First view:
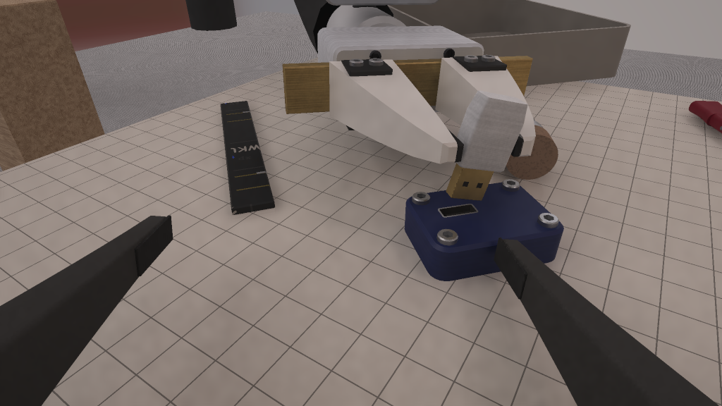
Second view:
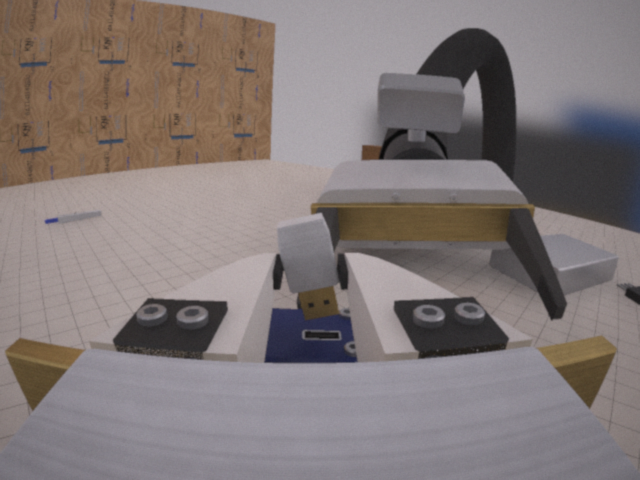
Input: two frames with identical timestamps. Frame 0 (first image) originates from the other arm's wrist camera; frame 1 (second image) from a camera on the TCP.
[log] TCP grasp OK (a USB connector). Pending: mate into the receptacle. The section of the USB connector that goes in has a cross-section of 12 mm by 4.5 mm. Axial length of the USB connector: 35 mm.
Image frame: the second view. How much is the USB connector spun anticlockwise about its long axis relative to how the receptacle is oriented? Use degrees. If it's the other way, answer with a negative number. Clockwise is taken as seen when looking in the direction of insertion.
0

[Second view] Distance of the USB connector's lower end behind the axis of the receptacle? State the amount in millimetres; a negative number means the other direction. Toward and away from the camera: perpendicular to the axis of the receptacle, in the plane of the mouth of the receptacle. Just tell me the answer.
2.2

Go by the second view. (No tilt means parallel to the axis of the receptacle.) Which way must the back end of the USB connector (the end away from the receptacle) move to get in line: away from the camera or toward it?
Away from the camera

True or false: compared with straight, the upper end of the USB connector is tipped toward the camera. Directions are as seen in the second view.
True

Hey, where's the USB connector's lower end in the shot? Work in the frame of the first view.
(463, 196)

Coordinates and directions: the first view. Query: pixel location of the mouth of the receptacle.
(457, 210)

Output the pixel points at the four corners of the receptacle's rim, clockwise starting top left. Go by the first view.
(438, 209), (470, 204), (477, 211), (444, 216)

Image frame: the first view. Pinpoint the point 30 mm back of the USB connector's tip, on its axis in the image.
(497, 111)

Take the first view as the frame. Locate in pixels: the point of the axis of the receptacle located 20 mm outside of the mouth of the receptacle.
(464, 159)

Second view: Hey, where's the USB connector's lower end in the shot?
(322, 314)

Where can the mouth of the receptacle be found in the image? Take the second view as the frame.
(321, 335)

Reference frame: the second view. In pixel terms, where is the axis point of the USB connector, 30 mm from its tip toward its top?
(302, 233)

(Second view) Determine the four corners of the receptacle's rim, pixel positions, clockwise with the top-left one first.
(304, 331), (338, 332), (339, 339), (304, 338)

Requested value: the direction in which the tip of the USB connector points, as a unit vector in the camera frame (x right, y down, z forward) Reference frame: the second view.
[0.21, 0.93, 0.29]

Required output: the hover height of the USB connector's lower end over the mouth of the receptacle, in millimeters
7.2 mm

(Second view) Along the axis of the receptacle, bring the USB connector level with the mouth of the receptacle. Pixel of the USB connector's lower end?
(320, 331)

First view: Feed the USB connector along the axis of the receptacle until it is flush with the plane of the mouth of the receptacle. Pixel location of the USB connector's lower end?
(461, 213)

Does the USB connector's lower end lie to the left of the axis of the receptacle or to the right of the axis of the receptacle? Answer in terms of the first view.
Right

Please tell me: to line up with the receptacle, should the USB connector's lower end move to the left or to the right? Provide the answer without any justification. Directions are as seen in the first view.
Left

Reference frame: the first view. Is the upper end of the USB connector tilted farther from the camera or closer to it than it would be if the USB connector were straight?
farther
